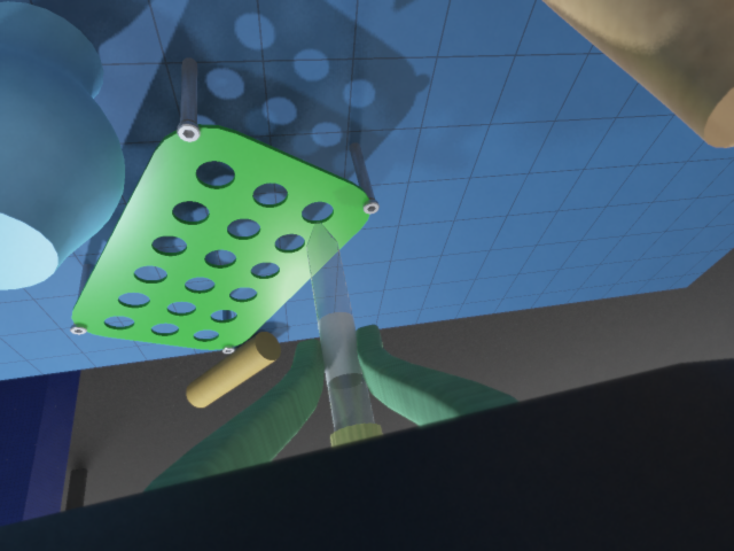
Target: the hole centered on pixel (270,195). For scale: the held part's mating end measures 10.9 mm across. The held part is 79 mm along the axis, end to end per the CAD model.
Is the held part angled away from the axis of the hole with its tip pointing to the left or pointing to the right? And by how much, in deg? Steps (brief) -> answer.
Tip at (318,224)
50 mm back along its center line: (341,354)
If it were straight, that would be at (342,354)
The difference has a component of 0.7 px to the left
At about 3.44 px/mm, that's 0.7 / 3.44 = 0.2 mm
Its back end leans asin(0.2 / 50) = 0° that way
So: 0°
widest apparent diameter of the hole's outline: 36 px
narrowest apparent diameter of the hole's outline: 25 px
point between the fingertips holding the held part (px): (340,345)
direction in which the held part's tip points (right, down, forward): [-0.19, -0.82, 0.55]
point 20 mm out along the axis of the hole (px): (275,237)
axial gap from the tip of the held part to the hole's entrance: 17.8 mm
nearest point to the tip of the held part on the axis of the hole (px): (274,232)
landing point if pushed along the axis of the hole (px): (311,188)
